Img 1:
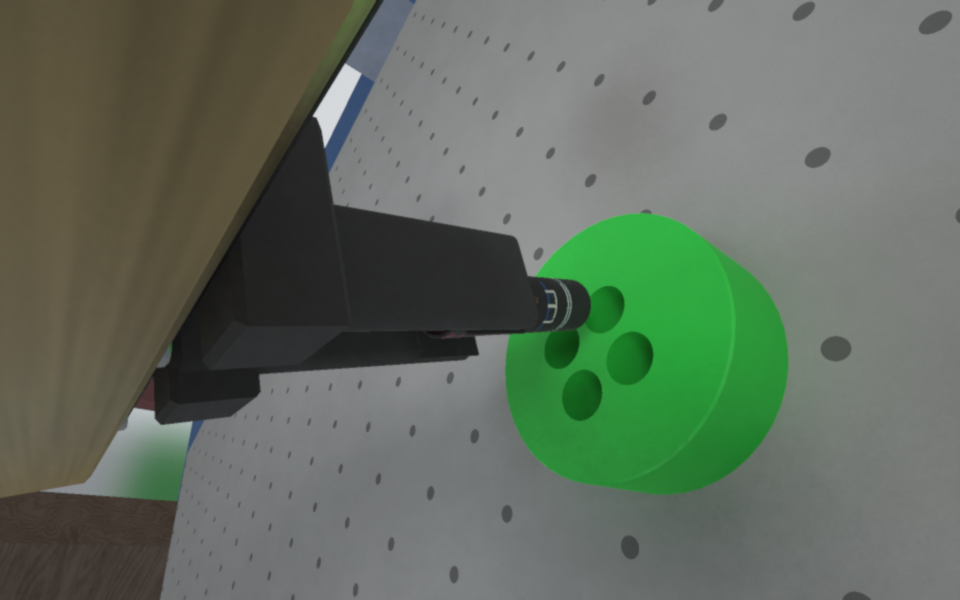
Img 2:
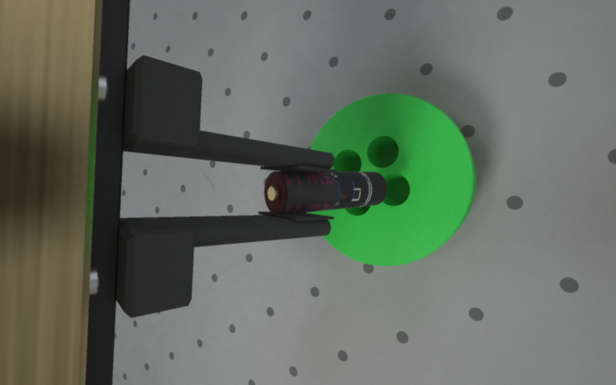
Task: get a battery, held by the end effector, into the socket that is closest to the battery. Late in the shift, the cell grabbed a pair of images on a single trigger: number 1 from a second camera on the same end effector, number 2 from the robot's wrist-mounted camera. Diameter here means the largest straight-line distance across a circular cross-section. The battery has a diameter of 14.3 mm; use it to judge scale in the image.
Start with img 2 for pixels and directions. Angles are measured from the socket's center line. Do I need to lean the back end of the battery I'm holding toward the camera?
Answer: Yes.
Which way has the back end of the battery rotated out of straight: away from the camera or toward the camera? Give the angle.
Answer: Away from the camera, 20.4°
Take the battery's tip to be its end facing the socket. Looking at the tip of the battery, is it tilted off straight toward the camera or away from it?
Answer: Toward
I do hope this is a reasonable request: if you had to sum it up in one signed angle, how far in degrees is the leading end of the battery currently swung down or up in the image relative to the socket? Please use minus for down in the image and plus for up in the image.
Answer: +5.1°
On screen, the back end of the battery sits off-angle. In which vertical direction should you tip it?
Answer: Up
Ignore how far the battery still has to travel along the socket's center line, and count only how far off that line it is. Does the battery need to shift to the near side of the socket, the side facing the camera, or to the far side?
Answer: near
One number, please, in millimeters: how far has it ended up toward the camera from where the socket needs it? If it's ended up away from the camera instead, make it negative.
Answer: -4.0 mm
